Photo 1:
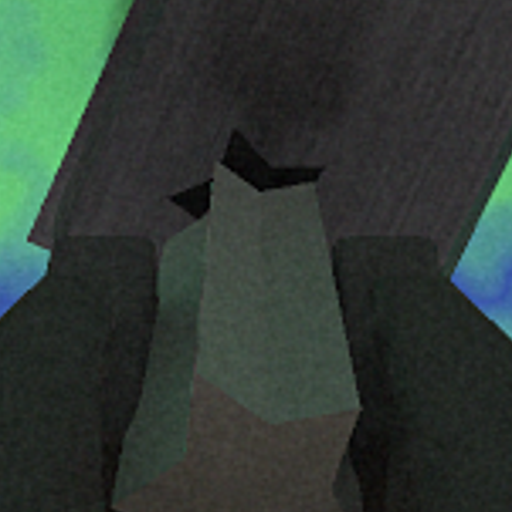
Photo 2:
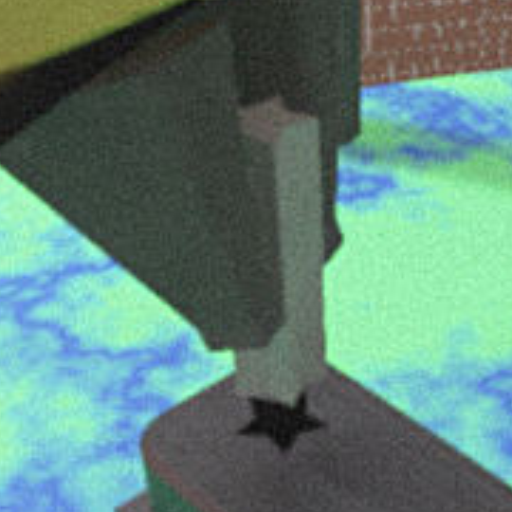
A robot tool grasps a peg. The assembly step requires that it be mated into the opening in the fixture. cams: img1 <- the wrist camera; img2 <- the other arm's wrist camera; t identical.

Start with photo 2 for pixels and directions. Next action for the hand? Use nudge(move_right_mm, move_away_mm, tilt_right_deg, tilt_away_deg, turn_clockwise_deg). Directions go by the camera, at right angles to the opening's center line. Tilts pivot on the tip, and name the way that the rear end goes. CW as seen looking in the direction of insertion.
nudge(0.0, 0.0, 1, 1, 11)
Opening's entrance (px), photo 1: (251, 207)
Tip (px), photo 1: (249, 235)
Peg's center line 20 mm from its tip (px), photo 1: (250, 317)
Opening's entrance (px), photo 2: (281, 420)
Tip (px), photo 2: (279, 376)
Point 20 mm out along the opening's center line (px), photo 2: (276, 324)
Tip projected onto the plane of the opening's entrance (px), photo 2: (281, 419)
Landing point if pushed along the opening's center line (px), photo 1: (250, 207)
